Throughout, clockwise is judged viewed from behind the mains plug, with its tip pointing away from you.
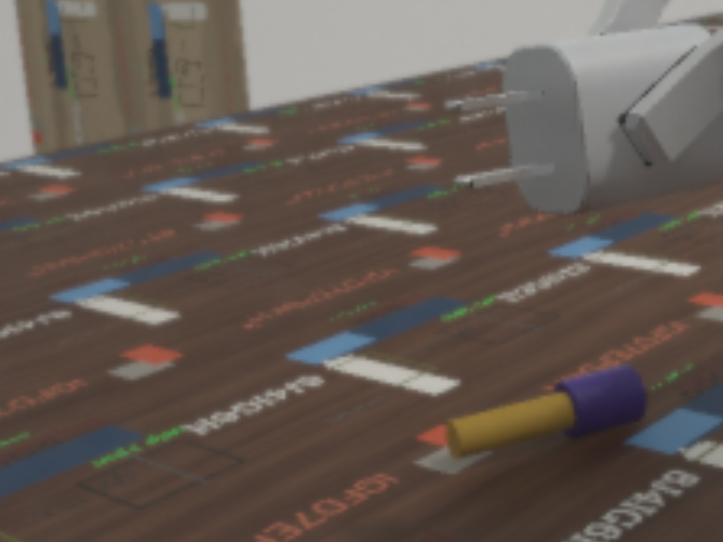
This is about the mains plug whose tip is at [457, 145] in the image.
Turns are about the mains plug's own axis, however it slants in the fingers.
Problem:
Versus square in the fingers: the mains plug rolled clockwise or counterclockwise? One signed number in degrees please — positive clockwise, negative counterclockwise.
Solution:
8
